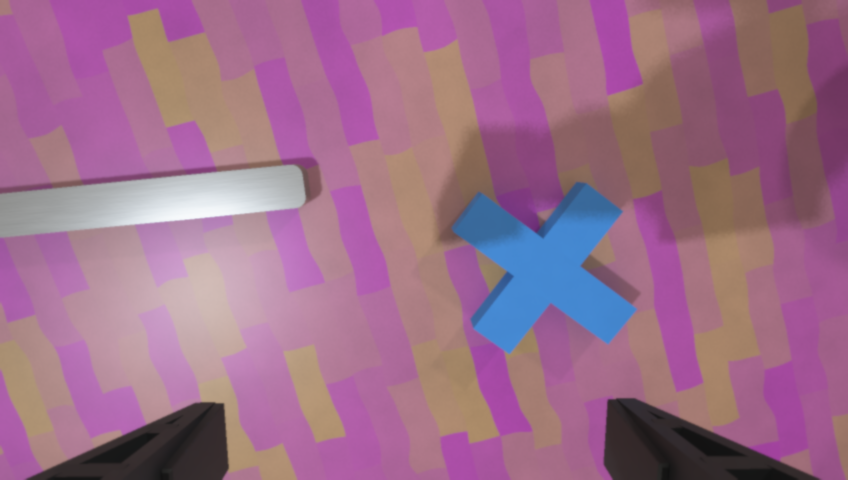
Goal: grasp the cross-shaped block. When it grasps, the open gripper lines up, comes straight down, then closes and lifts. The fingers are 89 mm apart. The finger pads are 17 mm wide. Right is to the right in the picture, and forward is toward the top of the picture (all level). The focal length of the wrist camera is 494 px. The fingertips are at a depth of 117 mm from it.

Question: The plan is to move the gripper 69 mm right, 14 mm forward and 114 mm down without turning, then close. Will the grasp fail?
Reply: No.

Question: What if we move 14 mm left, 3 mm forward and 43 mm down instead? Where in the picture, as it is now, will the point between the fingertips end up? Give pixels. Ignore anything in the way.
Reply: (373, 350)
